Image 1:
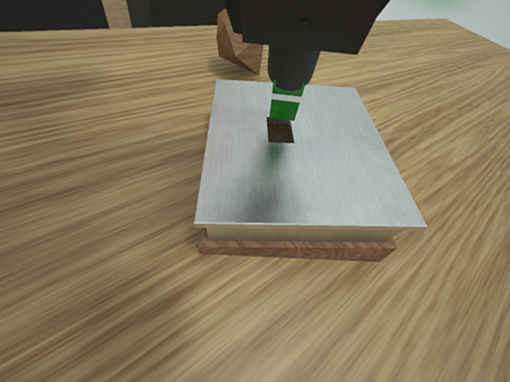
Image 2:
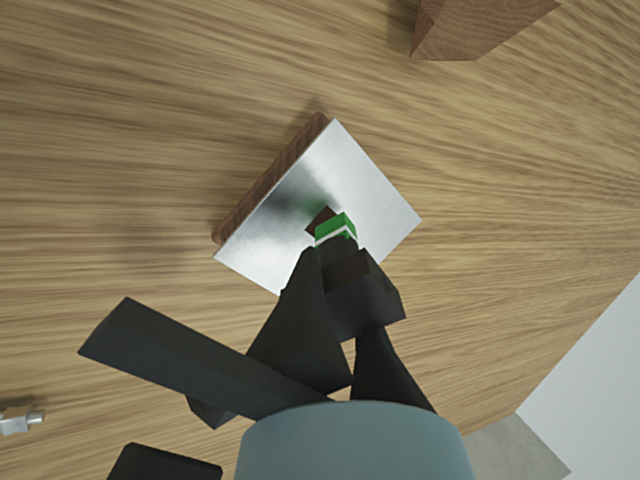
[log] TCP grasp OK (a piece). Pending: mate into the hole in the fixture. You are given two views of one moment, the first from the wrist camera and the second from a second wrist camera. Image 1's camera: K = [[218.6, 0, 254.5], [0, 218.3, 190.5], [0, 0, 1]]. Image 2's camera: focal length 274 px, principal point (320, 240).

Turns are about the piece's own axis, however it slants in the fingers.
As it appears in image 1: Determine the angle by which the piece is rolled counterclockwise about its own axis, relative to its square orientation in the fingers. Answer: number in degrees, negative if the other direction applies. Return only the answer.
-8
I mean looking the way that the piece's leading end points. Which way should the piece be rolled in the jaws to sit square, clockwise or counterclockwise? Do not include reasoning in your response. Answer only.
counterclockwise
